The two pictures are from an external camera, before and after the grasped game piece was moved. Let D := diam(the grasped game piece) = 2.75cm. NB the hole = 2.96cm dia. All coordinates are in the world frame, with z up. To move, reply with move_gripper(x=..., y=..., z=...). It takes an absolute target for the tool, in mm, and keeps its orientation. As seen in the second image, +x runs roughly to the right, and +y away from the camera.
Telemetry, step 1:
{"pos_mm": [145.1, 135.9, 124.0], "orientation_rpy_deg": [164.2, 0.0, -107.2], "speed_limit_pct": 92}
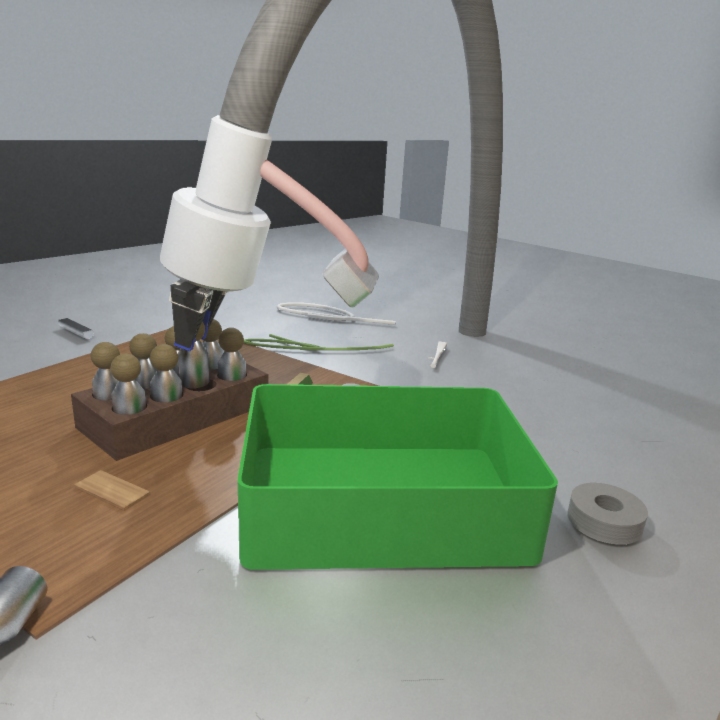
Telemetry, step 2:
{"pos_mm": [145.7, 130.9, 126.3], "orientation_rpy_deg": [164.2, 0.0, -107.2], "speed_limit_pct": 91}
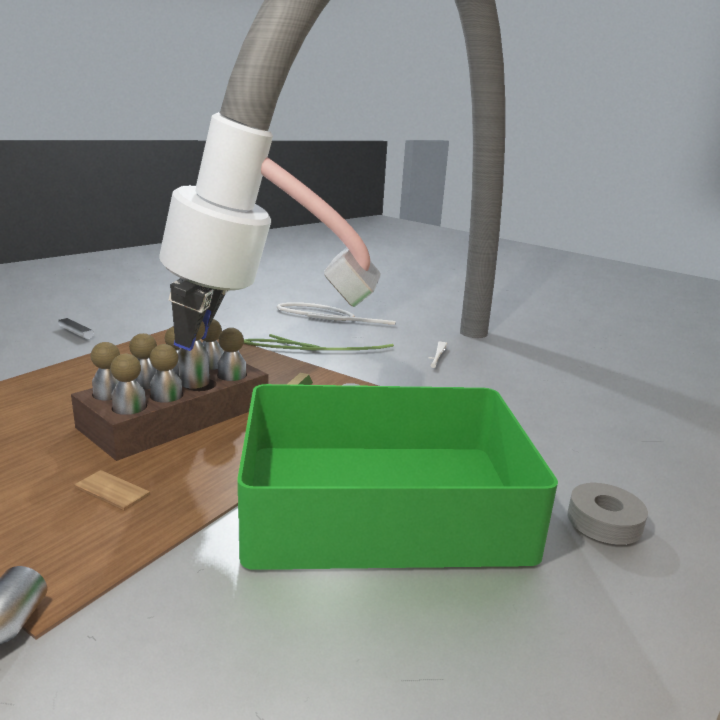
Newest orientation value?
[164.2, 0.0, -107.2]
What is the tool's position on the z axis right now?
126.3
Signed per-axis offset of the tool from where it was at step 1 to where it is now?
[0.6, -5.0, 2.3]
